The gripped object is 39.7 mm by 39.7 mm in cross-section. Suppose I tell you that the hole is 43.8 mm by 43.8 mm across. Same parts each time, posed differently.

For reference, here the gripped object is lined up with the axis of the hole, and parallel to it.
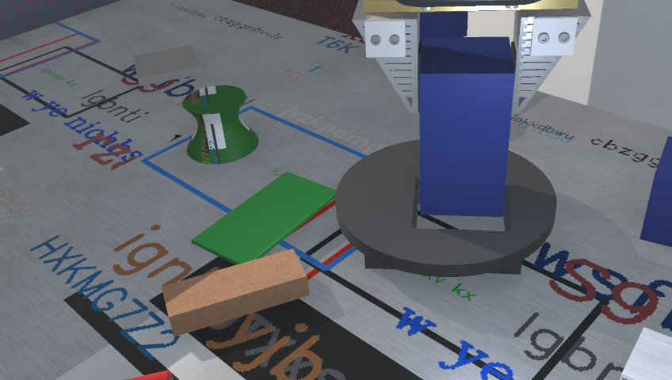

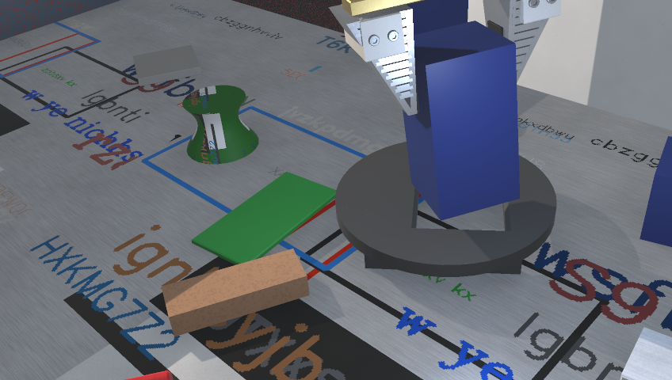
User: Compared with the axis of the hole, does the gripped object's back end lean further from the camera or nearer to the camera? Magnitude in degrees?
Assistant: Further, 4°

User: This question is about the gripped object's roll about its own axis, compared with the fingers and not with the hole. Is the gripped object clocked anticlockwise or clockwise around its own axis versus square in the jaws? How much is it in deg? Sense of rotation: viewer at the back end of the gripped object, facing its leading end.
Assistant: 0°

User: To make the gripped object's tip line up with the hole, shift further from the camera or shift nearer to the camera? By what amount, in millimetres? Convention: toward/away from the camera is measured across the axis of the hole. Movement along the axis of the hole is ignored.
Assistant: Further, 11.5 mm

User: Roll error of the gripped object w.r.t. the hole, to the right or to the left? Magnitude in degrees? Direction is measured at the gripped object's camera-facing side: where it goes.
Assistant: Right, 23°

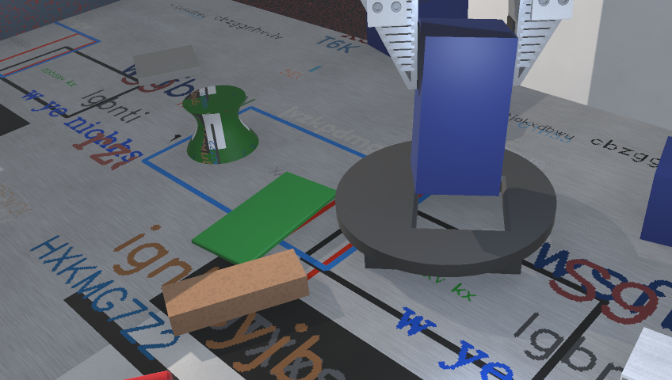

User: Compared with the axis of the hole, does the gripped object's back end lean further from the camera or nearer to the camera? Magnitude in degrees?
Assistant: Further, 10°

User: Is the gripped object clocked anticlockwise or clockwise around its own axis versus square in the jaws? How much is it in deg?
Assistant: 0°

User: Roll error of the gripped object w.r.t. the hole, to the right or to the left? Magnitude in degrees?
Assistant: Right, 6°

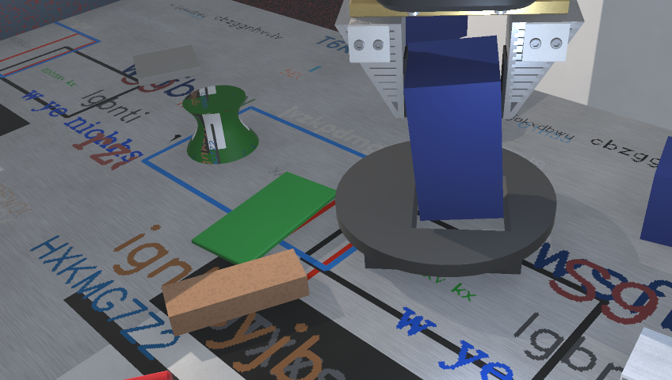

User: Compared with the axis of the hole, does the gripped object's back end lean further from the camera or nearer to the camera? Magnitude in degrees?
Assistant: Nearer, 6°

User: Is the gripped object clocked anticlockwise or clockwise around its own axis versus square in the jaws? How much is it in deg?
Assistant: 0°

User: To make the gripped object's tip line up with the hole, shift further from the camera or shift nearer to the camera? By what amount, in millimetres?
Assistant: Further, 3.5 mm

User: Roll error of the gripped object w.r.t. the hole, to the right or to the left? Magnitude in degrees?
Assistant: 0°

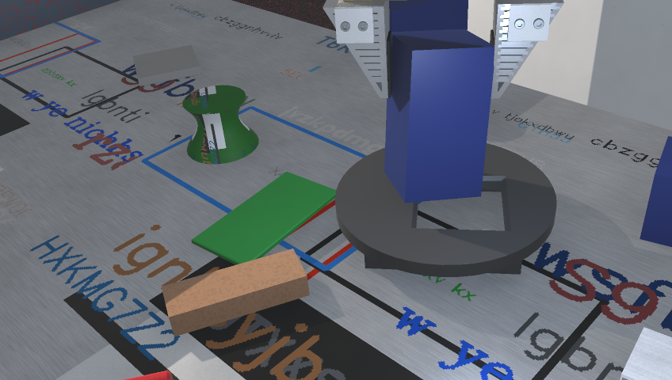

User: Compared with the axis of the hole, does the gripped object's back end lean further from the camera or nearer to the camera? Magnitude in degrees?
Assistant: Further, 10°

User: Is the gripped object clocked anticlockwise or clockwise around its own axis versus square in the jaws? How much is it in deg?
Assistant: Anticlockwise, 20°

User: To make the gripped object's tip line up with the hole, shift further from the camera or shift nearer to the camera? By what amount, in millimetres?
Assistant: Nearer, 7.5 mm

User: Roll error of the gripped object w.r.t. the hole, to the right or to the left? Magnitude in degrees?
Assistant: Right, 19°

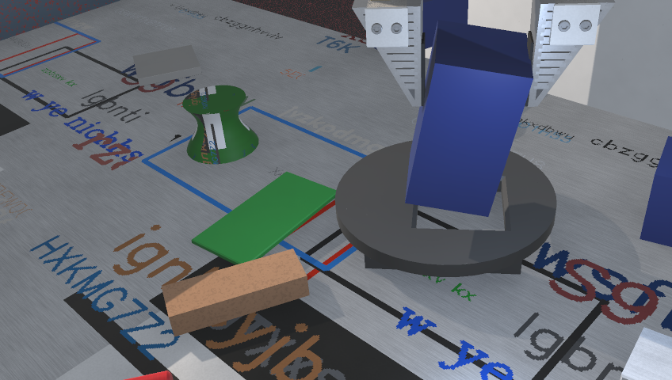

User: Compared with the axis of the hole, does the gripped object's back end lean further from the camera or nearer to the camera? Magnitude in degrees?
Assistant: Nearer, 4°

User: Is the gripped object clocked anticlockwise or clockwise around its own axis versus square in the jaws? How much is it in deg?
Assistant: 0°

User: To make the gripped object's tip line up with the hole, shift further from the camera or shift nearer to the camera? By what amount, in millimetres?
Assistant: Further, 7.6 mm

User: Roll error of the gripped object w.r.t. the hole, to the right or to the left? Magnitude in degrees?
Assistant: 0°

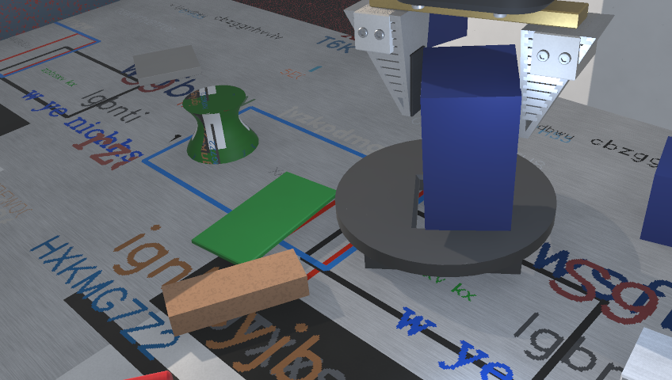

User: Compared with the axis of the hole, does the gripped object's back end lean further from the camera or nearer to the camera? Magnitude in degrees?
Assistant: Nearer, 7°

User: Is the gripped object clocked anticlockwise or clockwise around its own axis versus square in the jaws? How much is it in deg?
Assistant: Anticlockwise, 23°

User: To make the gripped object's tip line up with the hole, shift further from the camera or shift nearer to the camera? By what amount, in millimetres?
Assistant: Further, 12.1 mm

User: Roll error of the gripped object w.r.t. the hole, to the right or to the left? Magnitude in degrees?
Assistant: 0°
